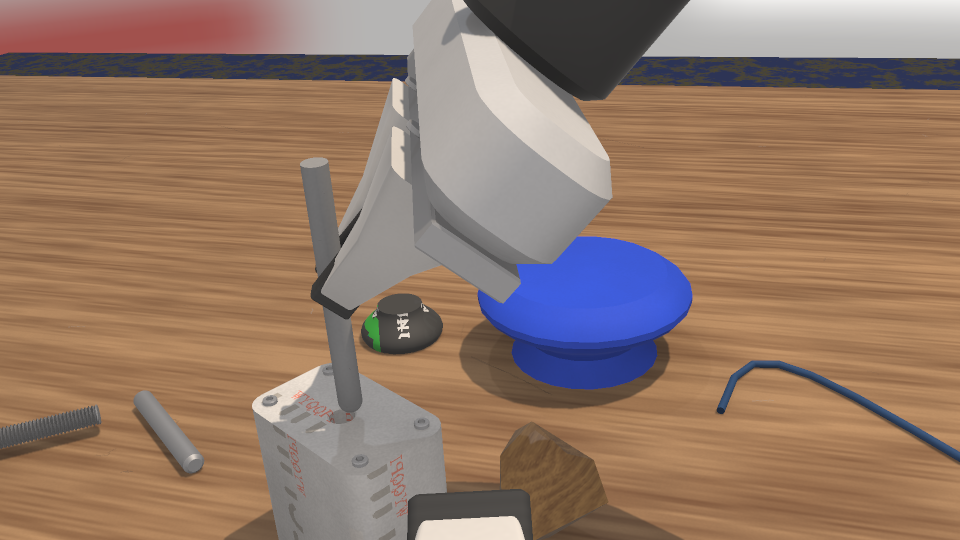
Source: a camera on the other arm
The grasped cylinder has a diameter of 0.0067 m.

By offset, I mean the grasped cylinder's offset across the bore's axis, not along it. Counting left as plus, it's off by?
-3 mm
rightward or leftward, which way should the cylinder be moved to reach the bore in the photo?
leftward
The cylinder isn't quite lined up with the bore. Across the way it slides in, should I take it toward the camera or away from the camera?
away
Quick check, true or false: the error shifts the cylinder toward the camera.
True
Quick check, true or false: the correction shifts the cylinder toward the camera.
False
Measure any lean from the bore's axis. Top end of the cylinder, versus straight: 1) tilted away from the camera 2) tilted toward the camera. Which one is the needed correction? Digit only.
1
